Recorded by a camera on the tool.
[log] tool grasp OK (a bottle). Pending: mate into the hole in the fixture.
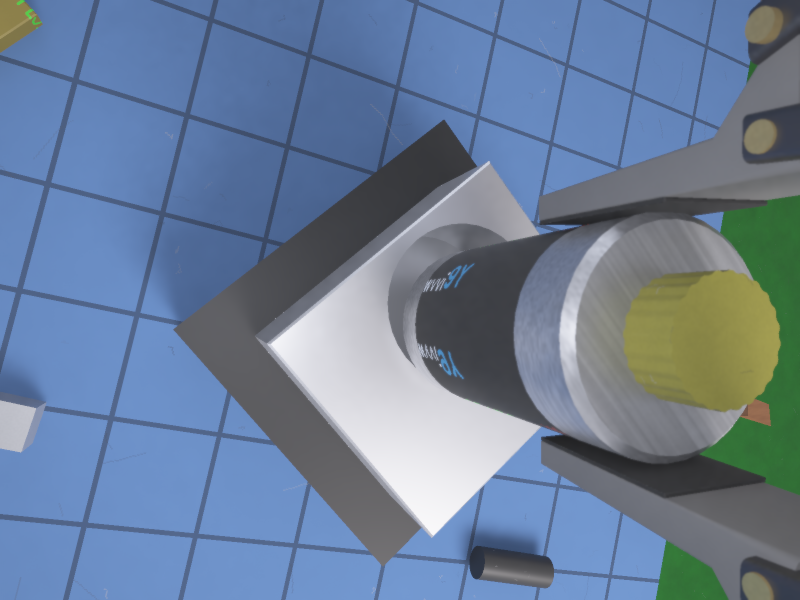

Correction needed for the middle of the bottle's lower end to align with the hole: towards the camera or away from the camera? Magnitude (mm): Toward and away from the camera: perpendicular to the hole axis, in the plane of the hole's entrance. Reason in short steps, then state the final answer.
Leading end at (469, 323), hole at (464, 304)
Gap along the axis ≈ 0.2 mm
Pushed straight in, it lands at (468, 323)
Its miss has a component of 4.8 px away from the camera
Scale that way ≈ 2.58 px/mm
Offset = 4.8 / 2.58 = 1.9 mm
Answer: 1.9 mm towards

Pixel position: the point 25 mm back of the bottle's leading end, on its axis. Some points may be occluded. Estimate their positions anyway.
(503, 325)

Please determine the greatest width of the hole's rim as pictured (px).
161

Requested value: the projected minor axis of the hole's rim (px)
147

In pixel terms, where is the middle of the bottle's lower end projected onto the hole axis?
(464, 304)
